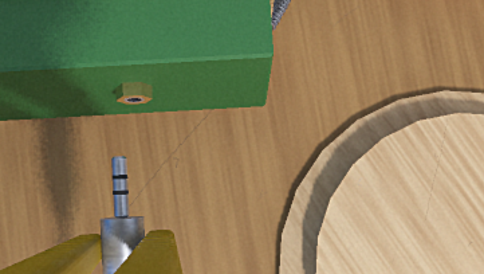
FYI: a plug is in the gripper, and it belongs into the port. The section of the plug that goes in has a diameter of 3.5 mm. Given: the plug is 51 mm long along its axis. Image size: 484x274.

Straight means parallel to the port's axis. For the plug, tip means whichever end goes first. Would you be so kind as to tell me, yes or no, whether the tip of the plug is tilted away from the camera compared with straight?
No

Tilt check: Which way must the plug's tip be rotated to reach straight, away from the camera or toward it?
The tip must be rotated 11° away from the camera.

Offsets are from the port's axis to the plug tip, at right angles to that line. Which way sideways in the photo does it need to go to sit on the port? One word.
right

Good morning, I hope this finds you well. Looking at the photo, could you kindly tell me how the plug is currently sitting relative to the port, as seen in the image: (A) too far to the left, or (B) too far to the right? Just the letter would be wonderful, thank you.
A

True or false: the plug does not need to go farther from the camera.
False
